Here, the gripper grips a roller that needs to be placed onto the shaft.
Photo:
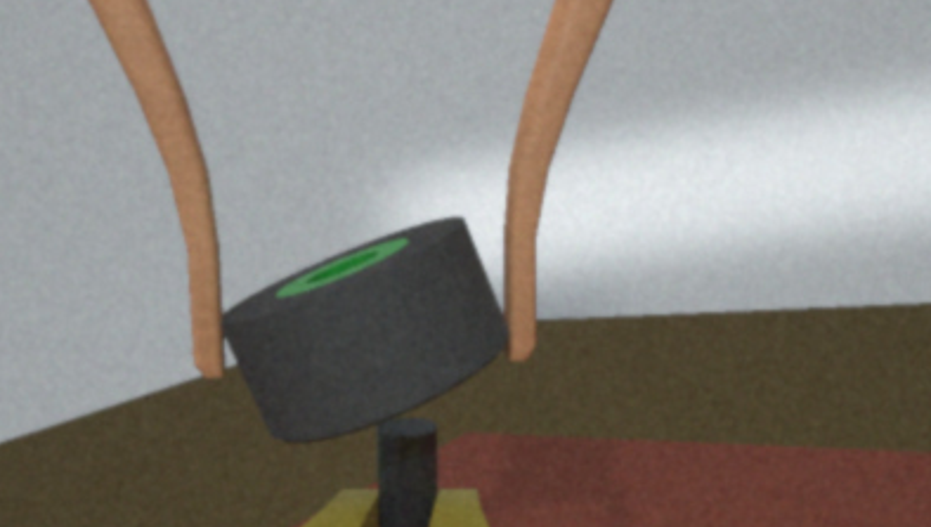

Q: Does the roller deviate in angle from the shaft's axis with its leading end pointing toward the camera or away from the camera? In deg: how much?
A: Away, 1°
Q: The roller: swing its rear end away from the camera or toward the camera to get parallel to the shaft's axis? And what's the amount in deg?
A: Away, 1°
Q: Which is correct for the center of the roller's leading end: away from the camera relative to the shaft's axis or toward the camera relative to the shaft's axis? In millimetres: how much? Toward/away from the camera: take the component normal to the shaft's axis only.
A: Away, 0.9 mm
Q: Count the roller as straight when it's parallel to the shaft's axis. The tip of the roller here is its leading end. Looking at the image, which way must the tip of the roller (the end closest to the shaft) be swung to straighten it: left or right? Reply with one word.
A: left
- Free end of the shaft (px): [406, 426]
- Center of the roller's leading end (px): [391, 381]
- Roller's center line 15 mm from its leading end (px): [352, 289]
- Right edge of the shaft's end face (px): [437, 425]
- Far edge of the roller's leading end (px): [391, 351]
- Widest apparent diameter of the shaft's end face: 61 px
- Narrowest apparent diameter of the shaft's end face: 19 px
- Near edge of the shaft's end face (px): [407, 436]
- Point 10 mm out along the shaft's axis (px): [405, 361]
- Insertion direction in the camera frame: [0.01, 0.99, 0.17]
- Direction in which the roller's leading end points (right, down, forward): [0.37, 0.91, 0.20]
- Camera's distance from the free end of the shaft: 14.4 cm
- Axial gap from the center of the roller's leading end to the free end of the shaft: 6.8 mm
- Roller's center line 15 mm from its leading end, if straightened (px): [389, 281]
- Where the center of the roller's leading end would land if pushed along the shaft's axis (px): [392, 425]
